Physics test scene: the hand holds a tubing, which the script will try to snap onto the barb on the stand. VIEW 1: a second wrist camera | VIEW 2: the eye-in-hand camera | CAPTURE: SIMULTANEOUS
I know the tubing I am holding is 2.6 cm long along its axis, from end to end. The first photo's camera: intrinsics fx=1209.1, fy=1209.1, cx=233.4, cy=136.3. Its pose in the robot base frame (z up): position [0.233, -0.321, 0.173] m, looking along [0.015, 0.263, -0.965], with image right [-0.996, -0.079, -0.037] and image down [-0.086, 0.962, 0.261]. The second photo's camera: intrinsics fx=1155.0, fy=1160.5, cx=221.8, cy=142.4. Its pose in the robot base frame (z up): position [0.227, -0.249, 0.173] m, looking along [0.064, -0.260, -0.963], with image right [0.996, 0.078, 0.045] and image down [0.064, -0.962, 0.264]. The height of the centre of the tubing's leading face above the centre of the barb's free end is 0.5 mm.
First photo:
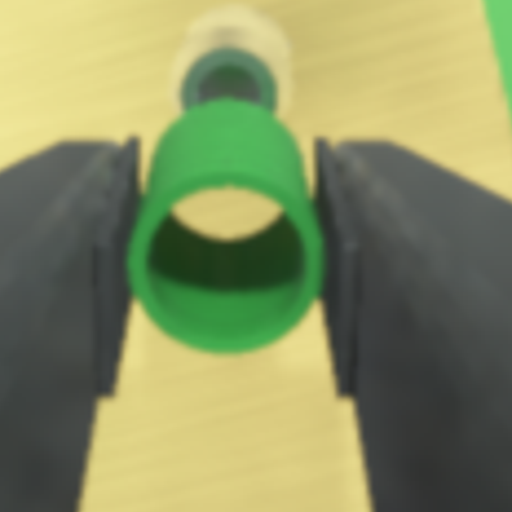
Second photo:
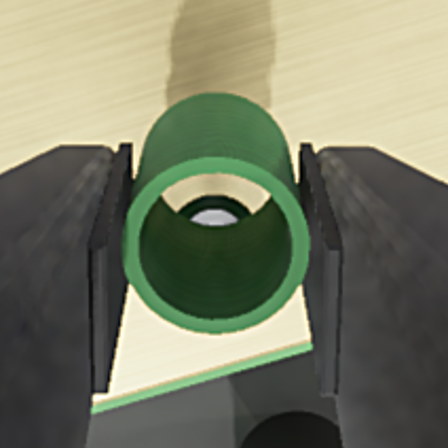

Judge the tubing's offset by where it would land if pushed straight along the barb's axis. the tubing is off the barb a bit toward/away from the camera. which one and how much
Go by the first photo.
away, 8.4 mm

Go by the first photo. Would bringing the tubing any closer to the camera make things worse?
No
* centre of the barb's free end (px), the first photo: (229, 95)
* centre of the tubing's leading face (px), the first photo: (227, 176)
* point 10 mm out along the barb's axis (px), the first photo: (224, 119)
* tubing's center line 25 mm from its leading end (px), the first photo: (226, 263)
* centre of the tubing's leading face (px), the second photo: (215, 165)
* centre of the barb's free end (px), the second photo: (213, 238)
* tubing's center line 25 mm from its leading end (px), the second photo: (215, 245)
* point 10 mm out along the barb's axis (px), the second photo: (217, 271)
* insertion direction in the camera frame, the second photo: [-0.05, -0.26, 0.96]
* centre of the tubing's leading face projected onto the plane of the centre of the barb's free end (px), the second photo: (215, 164)
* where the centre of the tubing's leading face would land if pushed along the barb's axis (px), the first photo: (227, 174)

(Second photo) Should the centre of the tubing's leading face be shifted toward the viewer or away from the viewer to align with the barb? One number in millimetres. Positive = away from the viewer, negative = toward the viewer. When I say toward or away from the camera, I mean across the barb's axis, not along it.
8.4

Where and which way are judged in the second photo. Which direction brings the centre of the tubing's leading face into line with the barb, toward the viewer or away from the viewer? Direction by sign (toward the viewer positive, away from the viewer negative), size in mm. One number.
-8.4
